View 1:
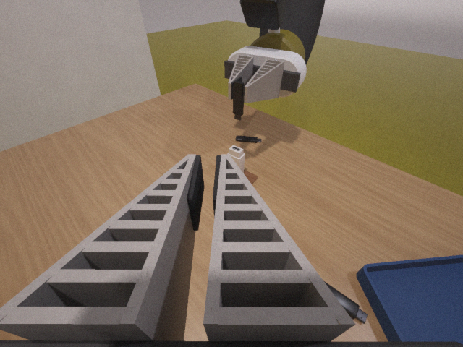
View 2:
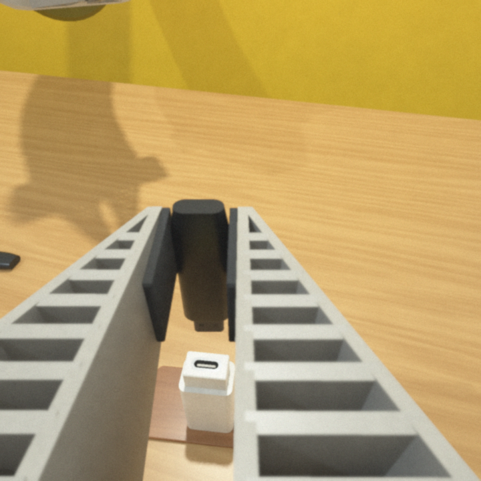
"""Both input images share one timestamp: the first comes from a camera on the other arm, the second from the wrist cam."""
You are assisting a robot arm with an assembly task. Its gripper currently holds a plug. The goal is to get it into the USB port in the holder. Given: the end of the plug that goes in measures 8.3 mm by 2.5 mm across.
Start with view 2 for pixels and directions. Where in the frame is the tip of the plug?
(209, 328)
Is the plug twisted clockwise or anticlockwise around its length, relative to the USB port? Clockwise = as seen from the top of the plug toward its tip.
Anticlockwise
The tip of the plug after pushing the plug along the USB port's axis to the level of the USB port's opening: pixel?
(214, 389)
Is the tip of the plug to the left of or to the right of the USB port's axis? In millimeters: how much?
Right, 2 mm
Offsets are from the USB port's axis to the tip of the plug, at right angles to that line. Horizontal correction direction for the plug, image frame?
left
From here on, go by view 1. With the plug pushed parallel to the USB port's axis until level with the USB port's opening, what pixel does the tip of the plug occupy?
(237, 144)
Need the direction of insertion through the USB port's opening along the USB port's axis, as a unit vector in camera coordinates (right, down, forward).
[0.00, 0.72, 0.69]
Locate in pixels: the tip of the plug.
(237, 119)
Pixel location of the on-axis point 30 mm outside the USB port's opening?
(236, 127)
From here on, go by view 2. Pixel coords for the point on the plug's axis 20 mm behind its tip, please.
(205, 279)
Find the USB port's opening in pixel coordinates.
(206, 364)
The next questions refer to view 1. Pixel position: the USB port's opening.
(236, 148)
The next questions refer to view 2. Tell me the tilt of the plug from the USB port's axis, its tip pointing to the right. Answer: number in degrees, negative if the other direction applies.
0.0
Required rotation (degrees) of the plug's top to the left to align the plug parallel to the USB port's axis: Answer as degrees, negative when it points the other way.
0.0
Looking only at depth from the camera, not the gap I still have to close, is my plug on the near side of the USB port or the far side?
It's on the near side.
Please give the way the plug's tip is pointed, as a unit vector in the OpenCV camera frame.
[0.00, 0.75, 0.66]
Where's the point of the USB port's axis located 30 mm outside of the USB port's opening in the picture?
(200, 312)
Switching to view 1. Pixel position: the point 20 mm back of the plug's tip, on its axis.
(238, 102)
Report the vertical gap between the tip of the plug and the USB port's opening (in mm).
35 mm
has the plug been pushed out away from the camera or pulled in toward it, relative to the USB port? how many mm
pushed out away from the camera, 10 mm
